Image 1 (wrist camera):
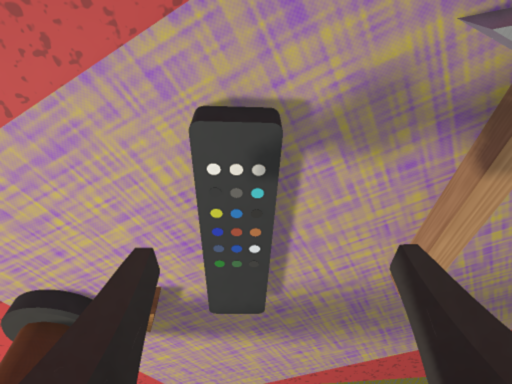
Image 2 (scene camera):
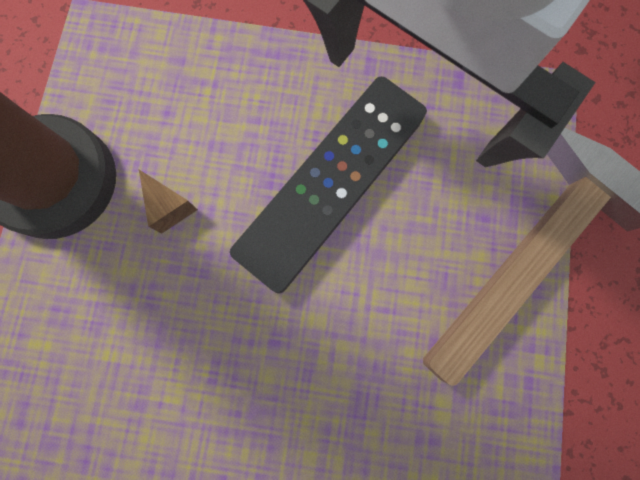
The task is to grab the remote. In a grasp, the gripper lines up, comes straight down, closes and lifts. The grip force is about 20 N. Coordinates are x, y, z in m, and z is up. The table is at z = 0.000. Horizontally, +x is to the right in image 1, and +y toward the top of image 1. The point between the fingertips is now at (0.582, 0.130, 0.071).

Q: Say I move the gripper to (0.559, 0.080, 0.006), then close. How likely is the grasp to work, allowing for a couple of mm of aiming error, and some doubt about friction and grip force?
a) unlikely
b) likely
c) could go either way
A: b

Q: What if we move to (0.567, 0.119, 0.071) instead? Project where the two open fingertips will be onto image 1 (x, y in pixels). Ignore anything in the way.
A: (128, 275) and (354, 272)

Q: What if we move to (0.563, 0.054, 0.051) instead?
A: (160, 310) and (318, 308)

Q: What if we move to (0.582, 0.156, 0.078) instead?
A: (135, 227) and (423, 223)

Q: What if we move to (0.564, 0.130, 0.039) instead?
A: (136, 208) and (335, 206)

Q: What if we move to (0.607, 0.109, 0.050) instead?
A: (225, 251) and (416, 248)

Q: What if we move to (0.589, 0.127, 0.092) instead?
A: (164, 310) and (434, 306)
